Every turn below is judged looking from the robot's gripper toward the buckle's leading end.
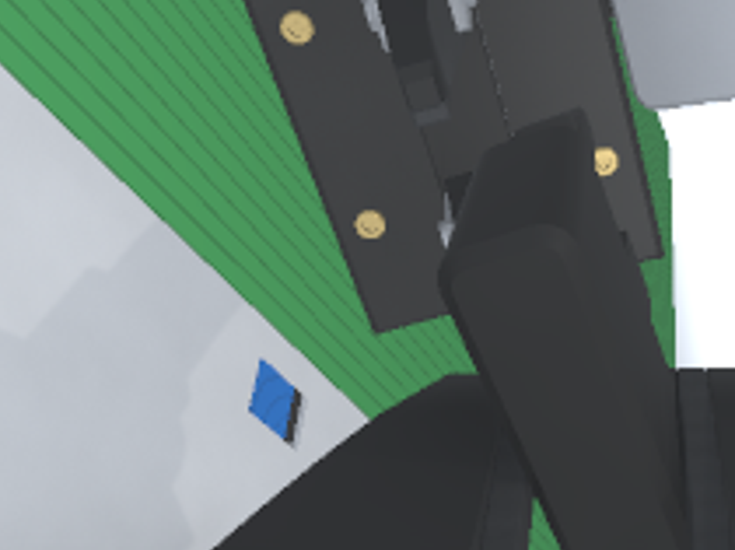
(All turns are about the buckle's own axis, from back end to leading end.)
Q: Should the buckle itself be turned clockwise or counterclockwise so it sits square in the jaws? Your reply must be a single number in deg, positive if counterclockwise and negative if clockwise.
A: -17
